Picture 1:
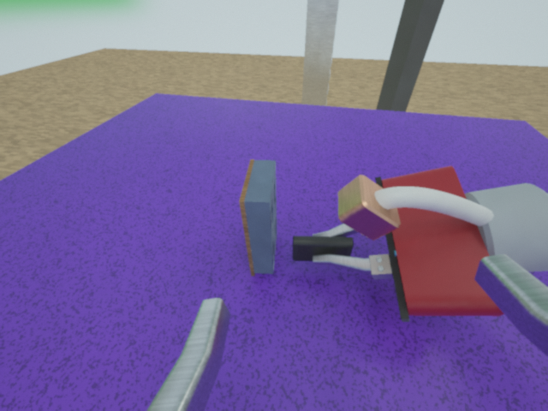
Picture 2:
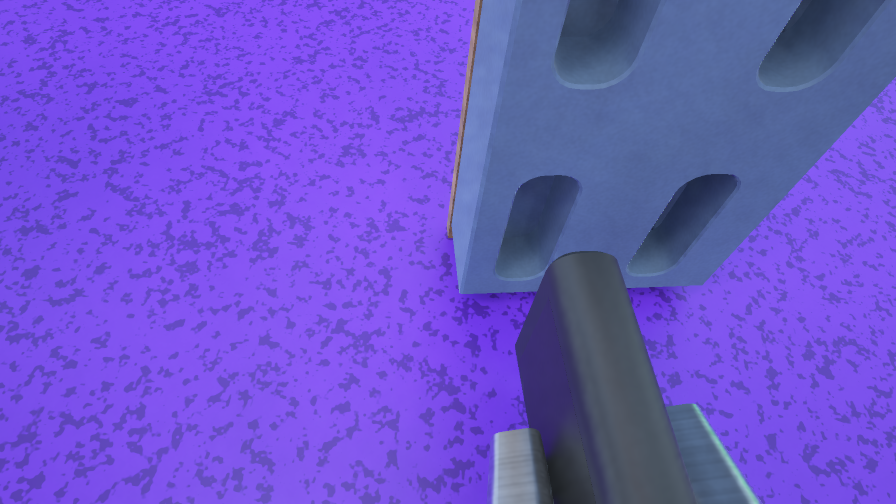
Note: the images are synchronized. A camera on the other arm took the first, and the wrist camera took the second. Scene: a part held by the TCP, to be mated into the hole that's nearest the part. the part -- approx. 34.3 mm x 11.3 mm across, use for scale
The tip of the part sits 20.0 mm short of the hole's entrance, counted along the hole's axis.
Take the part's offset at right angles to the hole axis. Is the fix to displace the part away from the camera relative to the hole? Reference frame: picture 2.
Yes

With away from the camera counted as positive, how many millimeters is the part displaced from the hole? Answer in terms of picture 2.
-6.5 mm

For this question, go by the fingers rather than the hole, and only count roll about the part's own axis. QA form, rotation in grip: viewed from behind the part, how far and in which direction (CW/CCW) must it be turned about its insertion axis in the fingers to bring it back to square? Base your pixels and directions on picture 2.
17° CCW

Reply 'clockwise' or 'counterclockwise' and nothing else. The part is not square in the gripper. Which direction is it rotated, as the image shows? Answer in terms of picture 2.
clockwise

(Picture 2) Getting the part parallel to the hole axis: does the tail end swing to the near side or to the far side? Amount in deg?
1° to the far side

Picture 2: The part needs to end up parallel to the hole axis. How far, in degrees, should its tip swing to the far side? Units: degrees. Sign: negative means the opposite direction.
-1
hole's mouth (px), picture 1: (273, 251)
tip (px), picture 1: (292, 248)
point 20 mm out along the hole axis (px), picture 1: (292, 252)
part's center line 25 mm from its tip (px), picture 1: (316, 249)
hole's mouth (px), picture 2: (533, 235)
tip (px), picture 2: (559, 305)
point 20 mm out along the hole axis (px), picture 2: (552, 322)
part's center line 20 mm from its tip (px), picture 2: (586, 419)
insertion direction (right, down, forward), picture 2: [-0.09, -0.83, 0.55]
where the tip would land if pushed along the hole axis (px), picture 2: (538, 214)
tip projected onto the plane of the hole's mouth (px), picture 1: (273, 247)

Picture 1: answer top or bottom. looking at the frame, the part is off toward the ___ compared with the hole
top

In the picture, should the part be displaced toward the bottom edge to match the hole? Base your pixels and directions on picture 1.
Yes

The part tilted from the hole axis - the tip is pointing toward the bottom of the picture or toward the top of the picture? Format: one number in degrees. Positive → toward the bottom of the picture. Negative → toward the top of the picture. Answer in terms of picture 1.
1

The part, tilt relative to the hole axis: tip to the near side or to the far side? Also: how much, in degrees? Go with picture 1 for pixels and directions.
1° to the far side
